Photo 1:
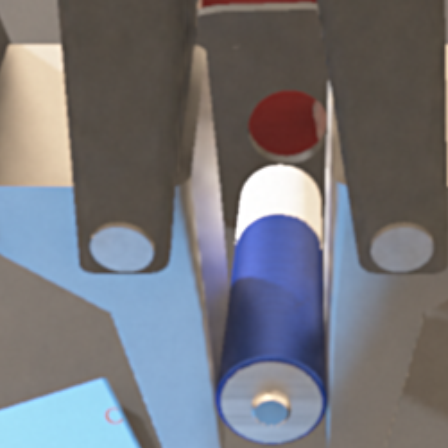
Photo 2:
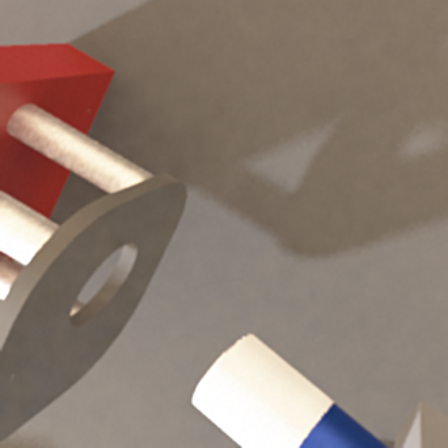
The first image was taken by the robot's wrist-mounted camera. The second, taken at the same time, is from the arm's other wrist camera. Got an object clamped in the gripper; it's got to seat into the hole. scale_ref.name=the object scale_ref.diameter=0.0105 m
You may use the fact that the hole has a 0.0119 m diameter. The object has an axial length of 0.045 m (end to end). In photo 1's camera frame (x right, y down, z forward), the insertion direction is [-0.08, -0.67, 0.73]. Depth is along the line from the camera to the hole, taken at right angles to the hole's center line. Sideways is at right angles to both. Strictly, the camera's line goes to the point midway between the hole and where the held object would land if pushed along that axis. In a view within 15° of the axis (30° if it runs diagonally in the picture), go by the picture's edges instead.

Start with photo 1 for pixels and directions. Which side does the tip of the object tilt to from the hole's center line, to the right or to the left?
right
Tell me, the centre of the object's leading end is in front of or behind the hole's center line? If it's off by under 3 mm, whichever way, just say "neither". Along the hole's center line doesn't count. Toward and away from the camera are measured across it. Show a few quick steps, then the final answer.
Photo 1: tip at (281, 201), hole at (288, 127)
Photo 2: tip at (222, 366), hole at (105, 284)
Let g be the gap along the axis, d the offset away from photo 1's camera, and s the offset to the right in photo 1
s ≈ -2.3 mm
In photo 1 it looks 9.3 mm out along the axis: 0.48 g + 0.88 d + 0.02 s = 9.3
In photo 2 it looks 17.8 mm out along the axis: 0.95 g + 0.23 d - 0.2 s = 17.8
Solving: g = 18.1 mm, d = 0.8 mm
=> neither
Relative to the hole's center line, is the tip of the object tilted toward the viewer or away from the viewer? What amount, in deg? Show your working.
If it were straight, the object would be seen about 33° from end-on
It's seen about 25° from end-on
Its tail end leans 33 - 25 = 8° toward the viewer, so its tip points away from the viewer
=> 8° away
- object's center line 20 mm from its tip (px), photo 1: (277, 276)
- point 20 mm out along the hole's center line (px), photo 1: (298, 202)
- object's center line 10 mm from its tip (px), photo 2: (281, 417)
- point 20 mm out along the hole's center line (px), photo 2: (238, 364)
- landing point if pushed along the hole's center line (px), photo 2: (103, 295)
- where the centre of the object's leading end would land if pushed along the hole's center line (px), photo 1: (273, 134)
